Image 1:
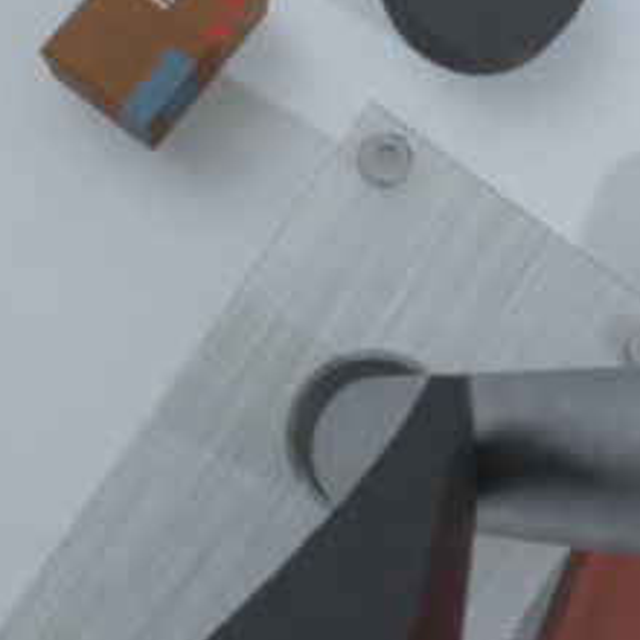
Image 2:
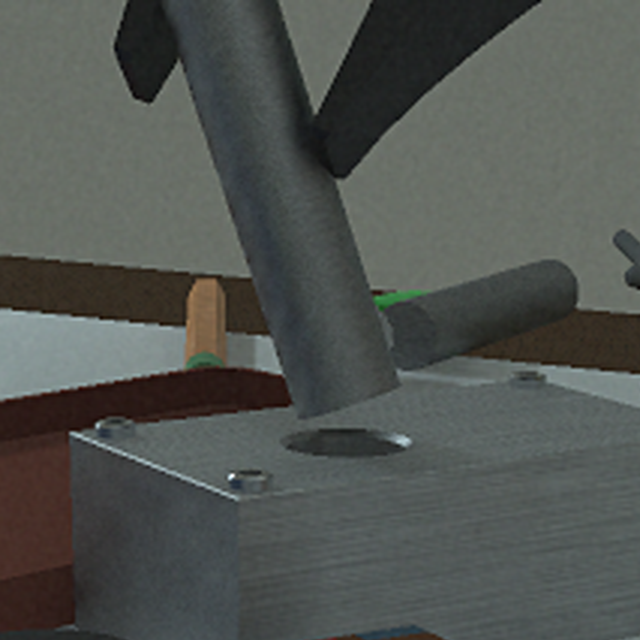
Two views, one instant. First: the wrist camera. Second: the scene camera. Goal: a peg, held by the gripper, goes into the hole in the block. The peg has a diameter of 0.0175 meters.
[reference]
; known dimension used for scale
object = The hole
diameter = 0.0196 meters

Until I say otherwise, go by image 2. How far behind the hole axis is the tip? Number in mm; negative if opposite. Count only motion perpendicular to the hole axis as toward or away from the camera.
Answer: 1
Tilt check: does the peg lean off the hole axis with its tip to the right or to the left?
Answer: right
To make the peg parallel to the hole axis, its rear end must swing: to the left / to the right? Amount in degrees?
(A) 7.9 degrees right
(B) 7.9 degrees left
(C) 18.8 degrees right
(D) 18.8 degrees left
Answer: C
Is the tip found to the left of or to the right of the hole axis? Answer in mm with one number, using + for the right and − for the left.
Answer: 0
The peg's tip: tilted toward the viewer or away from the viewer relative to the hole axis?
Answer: toward
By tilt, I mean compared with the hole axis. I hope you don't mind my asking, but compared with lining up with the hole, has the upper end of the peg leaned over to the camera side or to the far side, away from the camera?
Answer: Far side
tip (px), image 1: [380, 448]
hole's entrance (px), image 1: [373, 435]
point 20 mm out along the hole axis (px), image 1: [392, 440]
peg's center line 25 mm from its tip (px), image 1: [485, 453]
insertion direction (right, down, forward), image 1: [-0.29, -0.01, 0.96]
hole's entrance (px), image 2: [346, 442]
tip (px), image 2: [349, 402]
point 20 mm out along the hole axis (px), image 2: [347, 318]
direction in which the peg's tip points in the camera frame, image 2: [0.31, 0.92, 0.23]
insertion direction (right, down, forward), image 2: [-0.02, 0.94, 0.35]
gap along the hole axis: 6 mm
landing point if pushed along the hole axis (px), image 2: [349, 440]
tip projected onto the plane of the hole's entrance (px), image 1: [374, 447]
